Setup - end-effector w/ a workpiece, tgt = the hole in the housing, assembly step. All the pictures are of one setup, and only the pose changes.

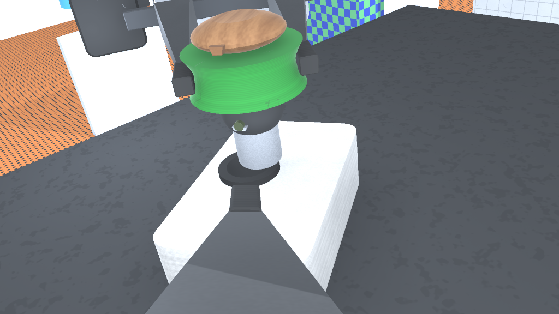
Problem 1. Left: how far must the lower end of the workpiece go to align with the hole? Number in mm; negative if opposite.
+6.1
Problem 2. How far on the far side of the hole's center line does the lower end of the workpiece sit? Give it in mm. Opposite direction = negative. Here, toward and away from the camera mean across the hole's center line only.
+0.4
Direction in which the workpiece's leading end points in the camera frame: [0.13, 0.84, 0.52]

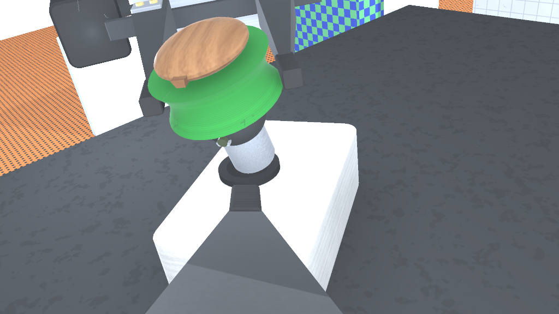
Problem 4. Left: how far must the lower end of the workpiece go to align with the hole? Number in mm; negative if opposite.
+3.3
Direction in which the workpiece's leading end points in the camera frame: [0.30, 0.69, 0.65]

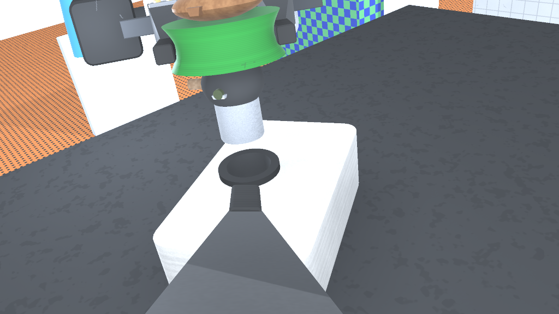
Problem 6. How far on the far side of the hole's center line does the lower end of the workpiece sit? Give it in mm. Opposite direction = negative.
+7.2
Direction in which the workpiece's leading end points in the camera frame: [0.14, 0.91, 0.40]

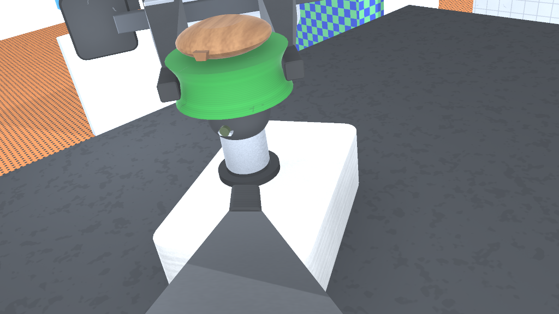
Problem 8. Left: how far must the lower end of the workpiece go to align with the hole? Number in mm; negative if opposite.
0.0
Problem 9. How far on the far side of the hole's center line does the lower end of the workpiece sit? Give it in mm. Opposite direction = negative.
0.0
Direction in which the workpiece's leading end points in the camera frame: [0.13, 0.84, 0.52]

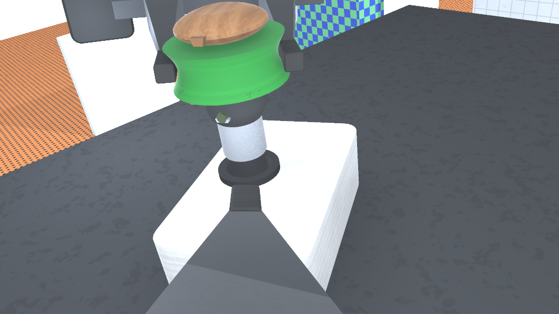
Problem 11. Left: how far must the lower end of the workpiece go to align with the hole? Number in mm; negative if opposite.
-0.2
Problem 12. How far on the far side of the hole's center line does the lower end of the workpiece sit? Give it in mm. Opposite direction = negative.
+4.3
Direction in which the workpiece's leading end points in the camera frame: [0.13, 0.84, 0.52]

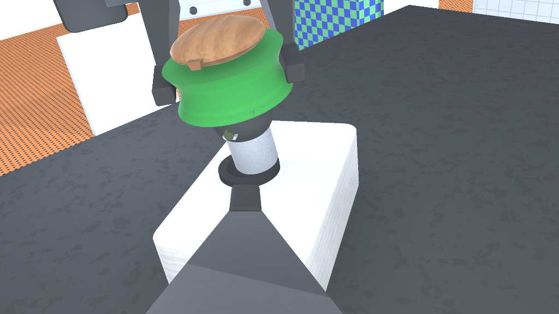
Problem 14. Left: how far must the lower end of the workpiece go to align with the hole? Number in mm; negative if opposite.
+4.2
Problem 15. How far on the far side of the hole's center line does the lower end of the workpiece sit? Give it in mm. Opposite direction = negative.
-0.6
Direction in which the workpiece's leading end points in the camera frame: [0.23, 0.80, 0.56]

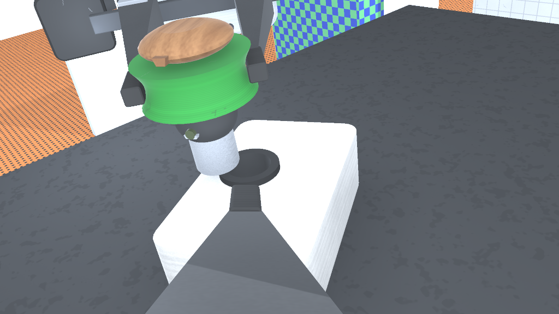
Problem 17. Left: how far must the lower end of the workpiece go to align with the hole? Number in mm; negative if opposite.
-13.4
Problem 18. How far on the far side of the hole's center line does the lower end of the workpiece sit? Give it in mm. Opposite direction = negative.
+3.7
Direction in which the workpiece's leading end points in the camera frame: [0.14, 0.83, 0.54]

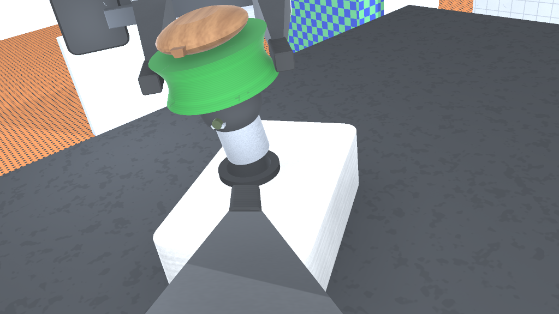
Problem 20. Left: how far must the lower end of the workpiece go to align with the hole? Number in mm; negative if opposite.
+1.2
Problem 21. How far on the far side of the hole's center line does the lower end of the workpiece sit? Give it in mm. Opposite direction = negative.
+1.9
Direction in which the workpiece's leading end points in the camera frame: [0.27, 0.81, 0.53]
